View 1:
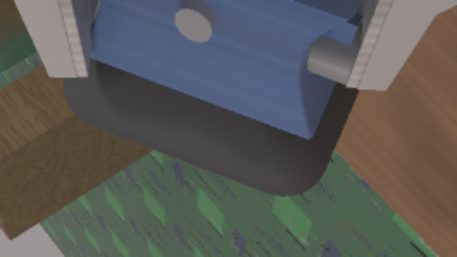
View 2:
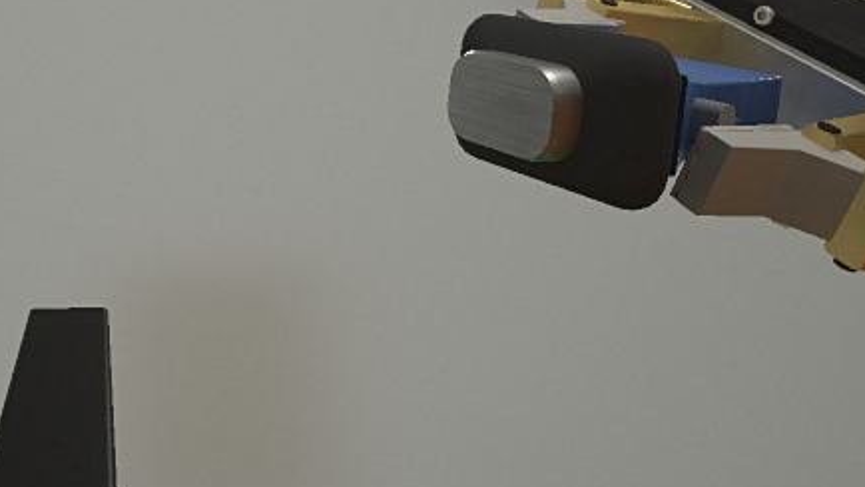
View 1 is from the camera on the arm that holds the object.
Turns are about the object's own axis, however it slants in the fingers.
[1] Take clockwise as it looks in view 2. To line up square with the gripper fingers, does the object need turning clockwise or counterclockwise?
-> Clockwise
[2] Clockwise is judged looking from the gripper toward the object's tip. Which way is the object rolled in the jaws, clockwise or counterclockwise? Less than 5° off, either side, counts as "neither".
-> Clockwise
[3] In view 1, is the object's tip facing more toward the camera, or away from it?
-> Away
